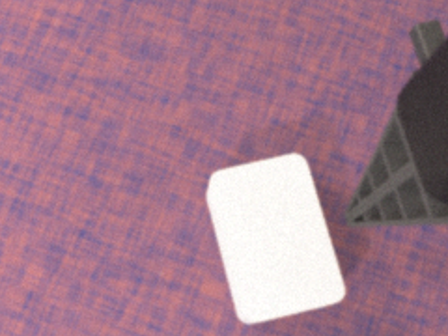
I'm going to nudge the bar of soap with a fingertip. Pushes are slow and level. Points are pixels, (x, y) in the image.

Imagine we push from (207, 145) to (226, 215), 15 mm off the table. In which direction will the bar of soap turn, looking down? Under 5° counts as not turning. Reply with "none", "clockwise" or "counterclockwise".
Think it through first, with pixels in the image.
In the image, it goes mostly down.
The center of mass is at (271, 240).
The push's line passes left of the center of mass.
Pushing down, left of the center of mass, turns it counterclockwise.
Answer: counterclockwise
